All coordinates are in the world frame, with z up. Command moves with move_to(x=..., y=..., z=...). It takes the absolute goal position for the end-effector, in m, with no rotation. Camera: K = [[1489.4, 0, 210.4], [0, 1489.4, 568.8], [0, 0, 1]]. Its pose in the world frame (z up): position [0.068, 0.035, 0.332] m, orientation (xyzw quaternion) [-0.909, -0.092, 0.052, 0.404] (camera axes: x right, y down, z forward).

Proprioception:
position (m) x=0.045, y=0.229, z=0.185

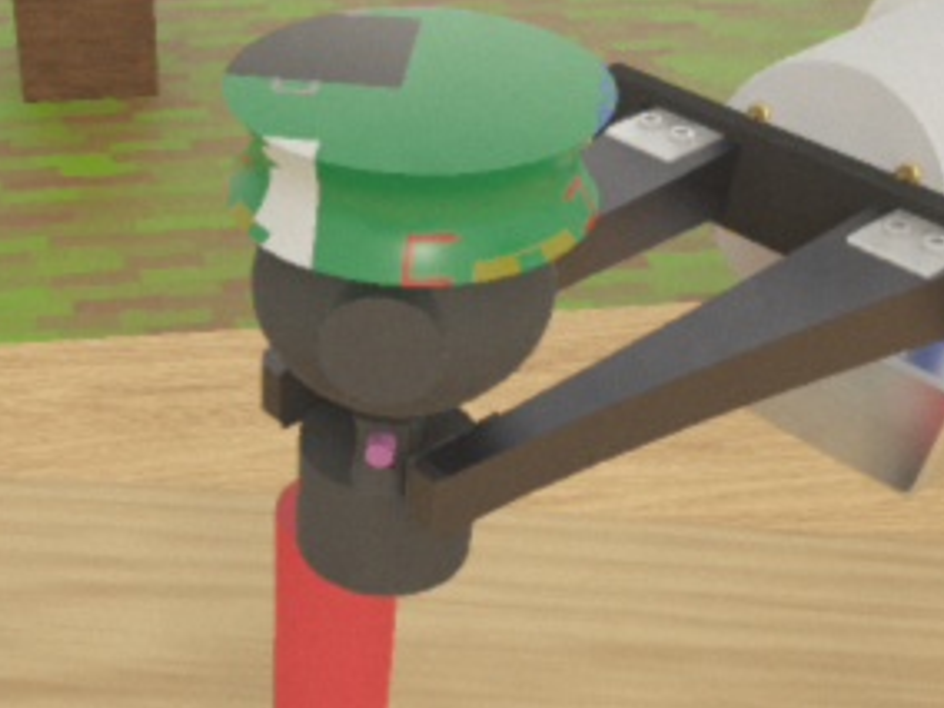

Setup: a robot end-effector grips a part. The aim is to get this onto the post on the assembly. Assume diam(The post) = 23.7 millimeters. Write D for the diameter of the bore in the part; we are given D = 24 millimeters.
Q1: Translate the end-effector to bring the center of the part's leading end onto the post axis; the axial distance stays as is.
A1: move_to(x=0.036, y=0.236, z=0.185)
